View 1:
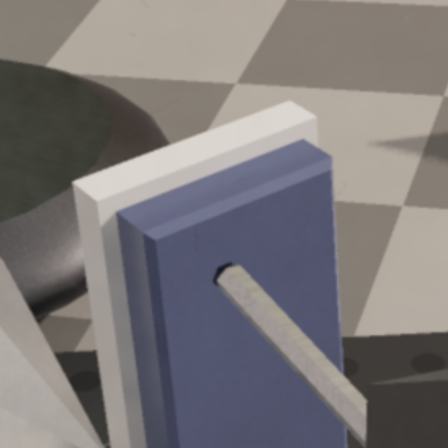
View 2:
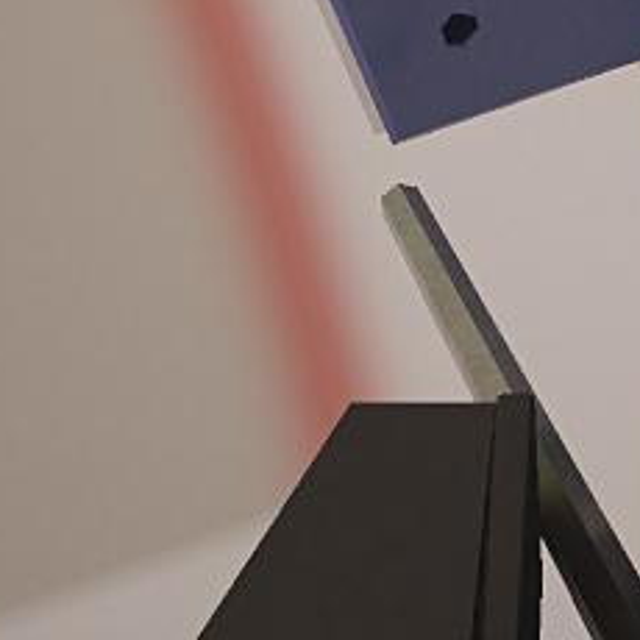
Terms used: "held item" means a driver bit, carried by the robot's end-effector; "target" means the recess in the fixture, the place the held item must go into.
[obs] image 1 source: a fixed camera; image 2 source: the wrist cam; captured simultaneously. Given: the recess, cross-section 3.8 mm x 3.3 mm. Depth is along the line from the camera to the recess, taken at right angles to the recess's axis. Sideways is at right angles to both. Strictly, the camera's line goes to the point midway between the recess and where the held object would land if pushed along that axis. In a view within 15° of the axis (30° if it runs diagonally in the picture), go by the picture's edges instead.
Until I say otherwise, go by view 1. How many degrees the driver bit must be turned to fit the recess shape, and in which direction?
14° counterclockwise
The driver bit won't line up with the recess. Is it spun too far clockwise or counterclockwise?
It's spun 14° too far clockwise.
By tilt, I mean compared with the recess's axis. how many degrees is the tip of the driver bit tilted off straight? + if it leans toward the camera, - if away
+11°
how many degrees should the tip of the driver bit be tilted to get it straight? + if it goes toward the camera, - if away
-11°
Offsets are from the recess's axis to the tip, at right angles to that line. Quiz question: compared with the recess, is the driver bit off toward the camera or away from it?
Toward it
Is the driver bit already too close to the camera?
Yes
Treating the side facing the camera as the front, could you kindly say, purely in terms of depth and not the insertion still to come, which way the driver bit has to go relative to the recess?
Toward the back
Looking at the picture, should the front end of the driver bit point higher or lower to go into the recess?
lower
